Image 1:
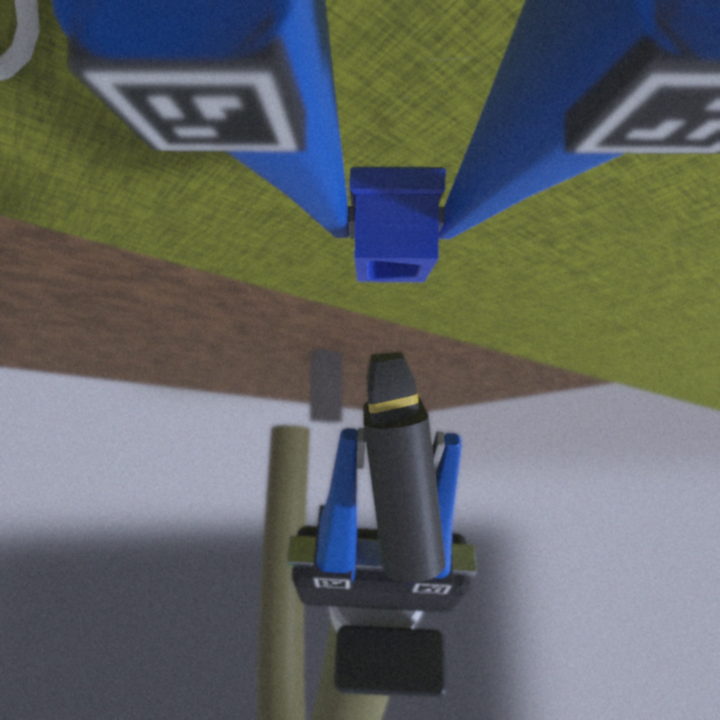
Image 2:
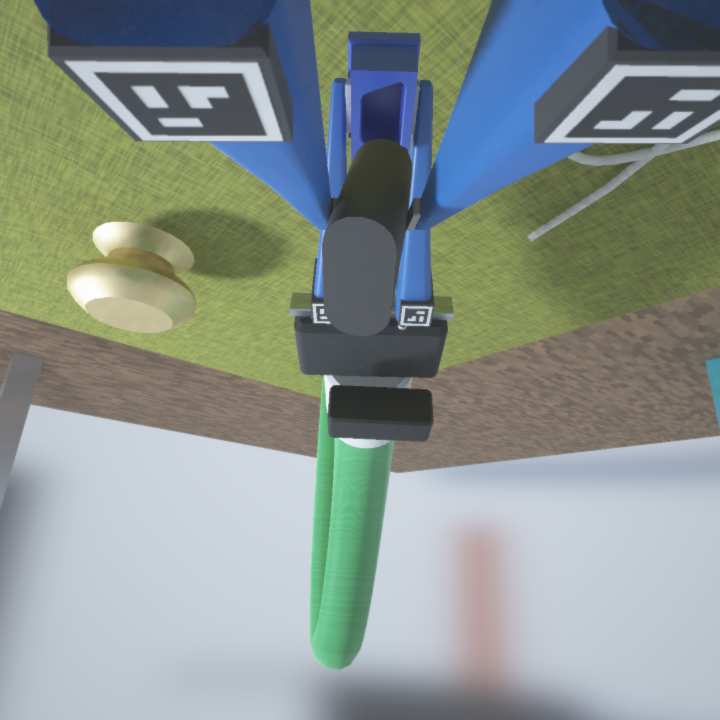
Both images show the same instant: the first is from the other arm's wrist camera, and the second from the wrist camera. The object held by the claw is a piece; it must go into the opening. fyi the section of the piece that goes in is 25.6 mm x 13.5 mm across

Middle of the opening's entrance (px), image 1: (393, 271)
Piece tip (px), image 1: (387, 356)
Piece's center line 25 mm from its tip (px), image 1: (397, 440)
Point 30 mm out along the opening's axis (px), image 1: (392, 373)
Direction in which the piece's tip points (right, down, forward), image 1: [-0.13, -0.98, -0.15]
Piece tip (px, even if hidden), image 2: (386, 175)
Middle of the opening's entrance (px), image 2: (381, 120)
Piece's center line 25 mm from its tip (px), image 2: (376, 213)
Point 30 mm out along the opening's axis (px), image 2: (382, 174)
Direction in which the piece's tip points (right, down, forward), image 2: [0.16, -0.71, 0.69]
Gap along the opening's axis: 25.3 mm
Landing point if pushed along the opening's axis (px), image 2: (386, 130)
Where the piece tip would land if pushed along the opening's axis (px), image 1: (388, 268)
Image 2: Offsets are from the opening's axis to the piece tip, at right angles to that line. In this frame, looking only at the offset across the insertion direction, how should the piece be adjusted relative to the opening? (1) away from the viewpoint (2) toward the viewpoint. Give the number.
2
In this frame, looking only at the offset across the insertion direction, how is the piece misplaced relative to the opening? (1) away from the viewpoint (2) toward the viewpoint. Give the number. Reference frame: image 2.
1
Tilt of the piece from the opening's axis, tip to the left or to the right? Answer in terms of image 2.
Right
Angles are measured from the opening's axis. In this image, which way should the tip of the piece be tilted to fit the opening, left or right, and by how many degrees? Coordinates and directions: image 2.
Left, 7 degrees
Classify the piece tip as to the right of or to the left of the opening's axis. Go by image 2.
Right
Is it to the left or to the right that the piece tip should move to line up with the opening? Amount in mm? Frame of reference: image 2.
1.5 mm left
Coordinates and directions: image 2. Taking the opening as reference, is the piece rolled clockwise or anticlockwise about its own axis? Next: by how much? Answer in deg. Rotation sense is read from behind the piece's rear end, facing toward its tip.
0 degrees
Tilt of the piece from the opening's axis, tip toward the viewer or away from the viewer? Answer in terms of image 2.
Away
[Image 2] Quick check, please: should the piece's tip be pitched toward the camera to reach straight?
Yes
